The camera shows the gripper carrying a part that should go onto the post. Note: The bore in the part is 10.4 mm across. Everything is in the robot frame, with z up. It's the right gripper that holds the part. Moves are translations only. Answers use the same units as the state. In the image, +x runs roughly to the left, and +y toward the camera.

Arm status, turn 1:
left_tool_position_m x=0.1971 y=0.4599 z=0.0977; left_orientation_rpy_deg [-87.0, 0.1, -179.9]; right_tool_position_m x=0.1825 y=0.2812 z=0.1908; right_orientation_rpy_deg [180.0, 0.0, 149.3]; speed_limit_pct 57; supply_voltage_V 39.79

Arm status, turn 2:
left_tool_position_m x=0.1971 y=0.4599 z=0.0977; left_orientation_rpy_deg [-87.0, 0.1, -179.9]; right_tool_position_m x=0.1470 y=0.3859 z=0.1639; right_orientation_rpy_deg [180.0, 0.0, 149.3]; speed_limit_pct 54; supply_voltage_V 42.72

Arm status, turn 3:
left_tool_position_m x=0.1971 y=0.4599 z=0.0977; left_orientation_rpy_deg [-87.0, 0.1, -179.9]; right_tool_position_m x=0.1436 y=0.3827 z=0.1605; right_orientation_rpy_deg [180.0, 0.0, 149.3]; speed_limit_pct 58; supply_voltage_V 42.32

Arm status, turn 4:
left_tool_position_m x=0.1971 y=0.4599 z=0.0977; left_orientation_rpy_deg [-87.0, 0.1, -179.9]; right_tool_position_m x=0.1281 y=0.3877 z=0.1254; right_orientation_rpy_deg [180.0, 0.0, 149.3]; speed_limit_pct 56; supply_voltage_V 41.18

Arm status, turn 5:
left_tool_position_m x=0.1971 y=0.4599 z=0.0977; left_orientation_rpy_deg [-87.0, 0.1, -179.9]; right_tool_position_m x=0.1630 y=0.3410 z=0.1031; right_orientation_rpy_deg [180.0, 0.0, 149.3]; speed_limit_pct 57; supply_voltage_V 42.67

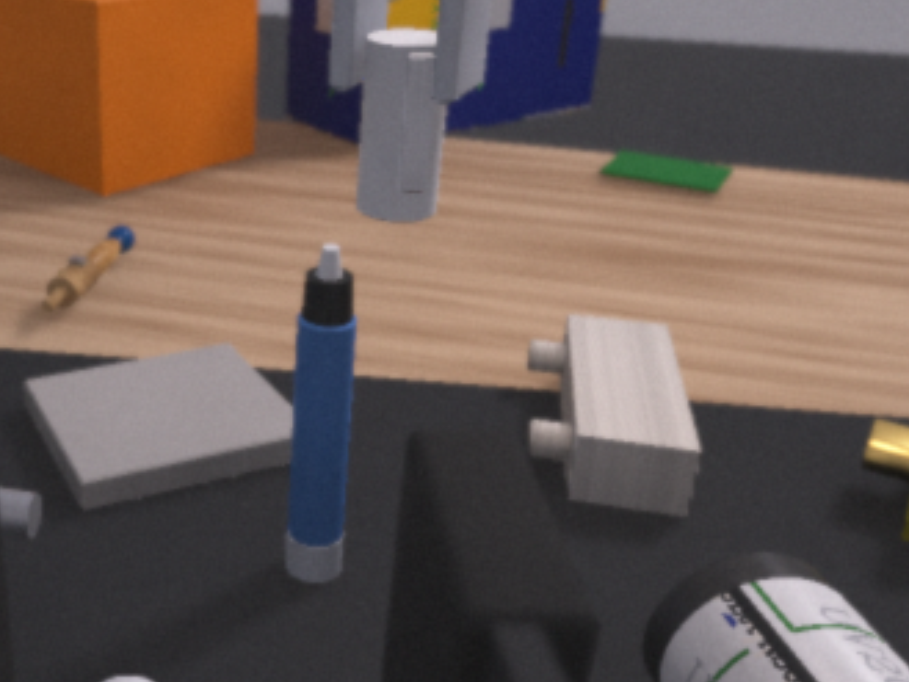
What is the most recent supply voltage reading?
42.67 V
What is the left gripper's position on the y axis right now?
0.4599 m
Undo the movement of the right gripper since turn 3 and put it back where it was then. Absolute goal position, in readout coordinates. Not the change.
x=0.1436 y=0.3827 z=0.1605
